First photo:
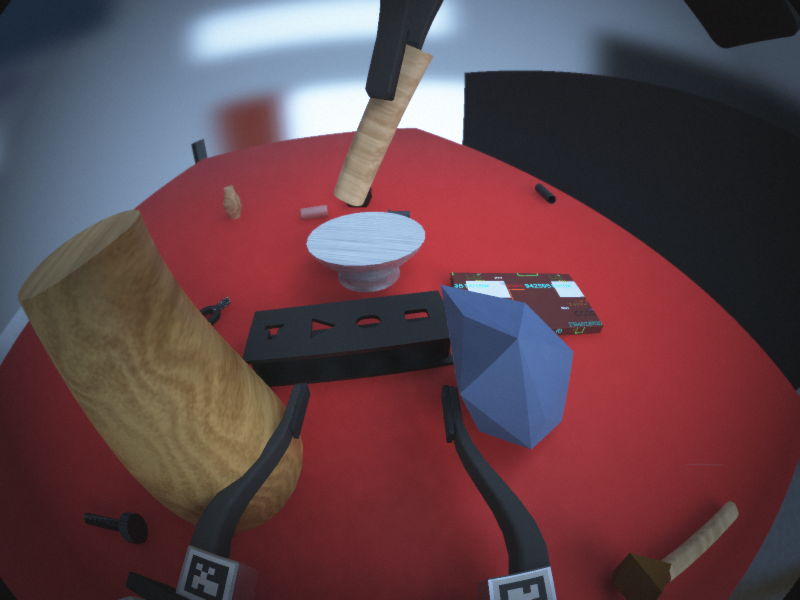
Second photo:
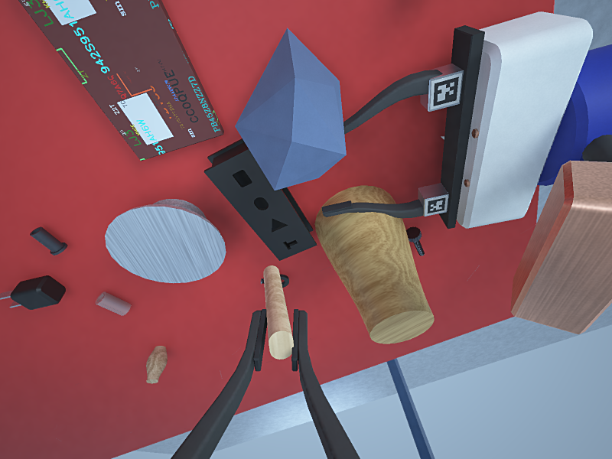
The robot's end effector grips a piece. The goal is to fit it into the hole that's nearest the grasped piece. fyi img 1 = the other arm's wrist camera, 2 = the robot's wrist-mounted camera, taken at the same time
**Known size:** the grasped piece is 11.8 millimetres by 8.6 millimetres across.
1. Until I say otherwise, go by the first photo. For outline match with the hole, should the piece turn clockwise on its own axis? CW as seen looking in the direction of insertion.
No
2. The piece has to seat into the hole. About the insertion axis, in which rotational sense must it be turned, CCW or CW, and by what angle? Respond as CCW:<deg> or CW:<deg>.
CCW:24
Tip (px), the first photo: (348, 196)
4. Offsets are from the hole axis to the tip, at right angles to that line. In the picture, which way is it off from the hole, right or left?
left
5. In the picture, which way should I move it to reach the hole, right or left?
right
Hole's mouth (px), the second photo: (261, 203)
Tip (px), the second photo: (271, 275)
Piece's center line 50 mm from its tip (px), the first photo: (405, 66)
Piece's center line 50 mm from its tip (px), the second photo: (279, 333)
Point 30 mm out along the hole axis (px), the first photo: (362, 269)
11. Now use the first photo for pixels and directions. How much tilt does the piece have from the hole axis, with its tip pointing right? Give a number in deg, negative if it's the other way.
-22
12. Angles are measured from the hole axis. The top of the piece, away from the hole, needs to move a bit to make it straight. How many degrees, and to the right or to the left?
22° to the left
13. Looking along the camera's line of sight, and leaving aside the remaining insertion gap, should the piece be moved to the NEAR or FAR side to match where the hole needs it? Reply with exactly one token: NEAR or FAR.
FAR
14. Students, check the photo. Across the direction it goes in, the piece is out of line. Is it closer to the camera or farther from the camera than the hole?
Closer
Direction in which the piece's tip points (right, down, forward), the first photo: [-0.40, 0.61, 0.68]
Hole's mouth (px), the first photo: (368, 321)
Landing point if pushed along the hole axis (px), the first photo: (363, 326)
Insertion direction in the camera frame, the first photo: [0.02, 0.79, 0.61]
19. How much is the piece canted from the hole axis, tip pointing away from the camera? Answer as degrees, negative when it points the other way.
14
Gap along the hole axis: 63.7 mm
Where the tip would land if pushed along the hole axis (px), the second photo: (266, 204)
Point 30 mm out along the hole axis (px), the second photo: (262, 232)
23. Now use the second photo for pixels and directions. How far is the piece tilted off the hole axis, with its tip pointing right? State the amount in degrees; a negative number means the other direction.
-1
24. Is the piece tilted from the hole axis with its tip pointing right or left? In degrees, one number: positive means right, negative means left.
-1
